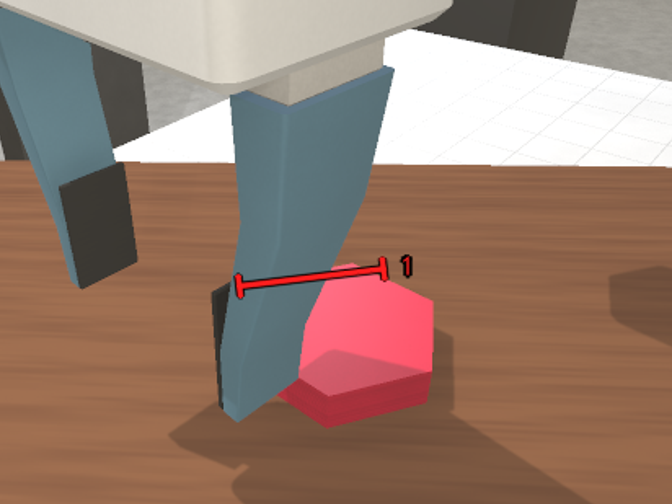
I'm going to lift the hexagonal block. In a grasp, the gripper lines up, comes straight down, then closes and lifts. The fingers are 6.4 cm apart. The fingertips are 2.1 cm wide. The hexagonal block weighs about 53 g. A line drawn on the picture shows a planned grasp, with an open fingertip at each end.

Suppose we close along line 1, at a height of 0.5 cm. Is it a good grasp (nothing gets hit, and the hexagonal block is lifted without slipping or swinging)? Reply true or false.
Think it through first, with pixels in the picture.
Open fingertips: (239, 286) and (383, 268)
Way in: clear.
The fingers overlap it by 1.1 cm from their tips.
They only catch its edge, so the first finger pushes it aside.
Answer: false
